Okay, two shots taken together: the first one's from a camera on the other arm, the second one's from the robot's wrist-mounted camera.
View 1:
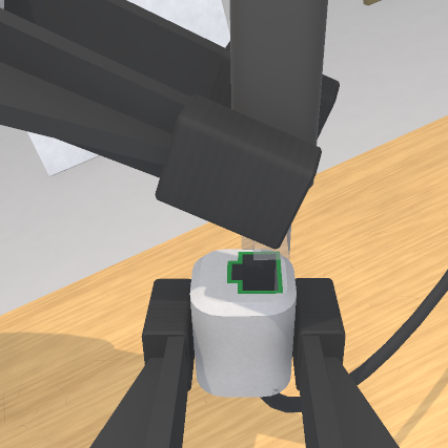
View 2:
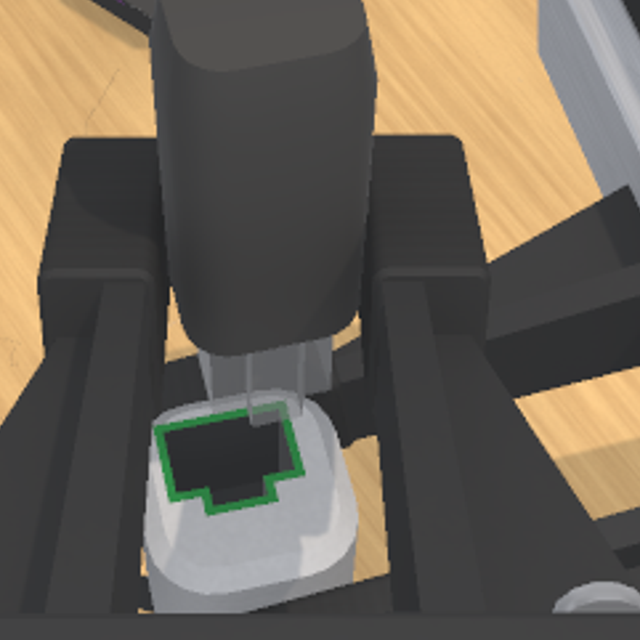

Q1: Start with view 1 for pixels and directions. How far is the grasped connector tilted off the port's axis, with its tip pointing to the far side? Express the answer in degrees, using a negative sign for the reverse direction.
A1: 0.0

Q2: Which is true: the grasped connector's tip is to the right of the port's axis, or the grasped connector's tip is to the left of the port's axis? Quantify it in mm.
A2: Right, 2 mm

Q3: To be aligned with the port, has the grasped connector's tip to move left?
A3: Yes

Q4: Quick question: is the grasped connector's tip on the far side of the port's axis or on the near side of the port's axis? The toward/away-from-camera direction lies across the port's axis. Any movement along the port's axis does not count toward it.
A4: Near side
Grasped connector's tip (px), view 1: (270, 242)
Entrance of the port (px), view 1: (259, 271)
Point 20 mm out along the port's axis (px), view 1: (261, 187)
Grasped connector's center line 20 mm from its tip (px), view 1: (272, 146)
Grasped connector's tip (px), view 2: (263, 375)
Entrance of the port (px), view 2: (228, 450)
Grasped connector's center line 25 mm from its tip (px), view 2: (263, 220)
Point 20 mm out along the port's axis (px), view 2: (223, 344)
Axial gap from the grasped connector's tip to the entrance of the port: 10 mm
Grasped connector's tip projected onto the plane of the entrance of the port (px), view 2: (264, 428)
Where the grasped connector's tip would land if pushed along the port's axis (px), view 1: (268, 284)
